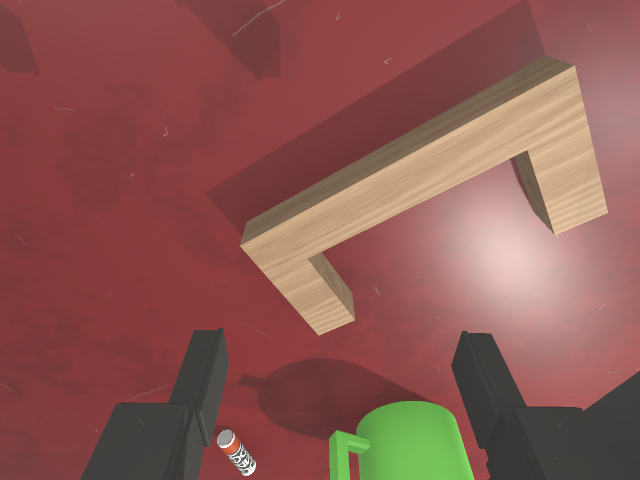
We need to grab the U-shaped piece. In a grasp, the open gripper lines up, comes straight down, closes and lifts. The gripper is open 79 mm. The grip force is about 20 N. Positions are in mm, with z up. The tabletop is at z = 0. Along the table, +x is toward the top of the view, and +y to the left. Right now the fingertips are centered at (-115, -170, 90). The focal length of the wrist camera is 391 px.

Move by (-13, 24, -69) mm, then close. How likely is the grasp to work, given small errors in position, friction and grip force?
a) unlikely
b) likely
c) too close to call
c
